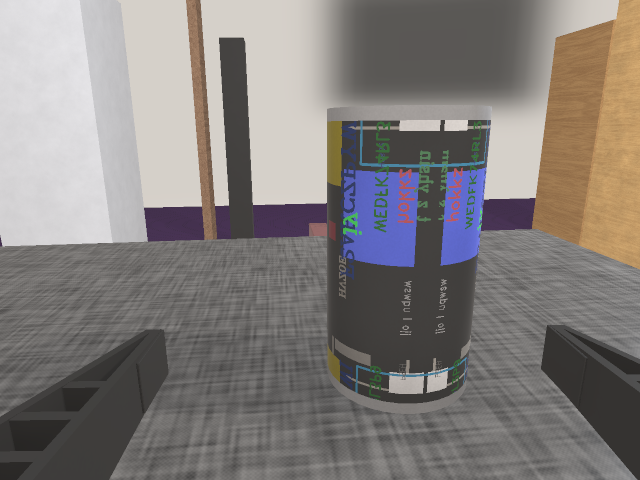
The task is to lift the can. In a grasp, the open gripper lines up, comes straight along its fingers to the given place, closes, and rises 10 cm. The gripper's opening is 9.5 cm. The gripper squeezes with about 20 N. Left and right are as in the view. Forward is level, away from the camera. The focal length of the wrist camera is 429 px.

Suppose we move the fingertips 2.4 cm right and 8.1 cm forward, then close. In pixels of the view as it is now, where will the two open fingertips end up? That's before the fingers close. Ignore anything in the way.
[285, 255] and [504, 253]

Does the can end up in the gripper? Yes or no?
Yes
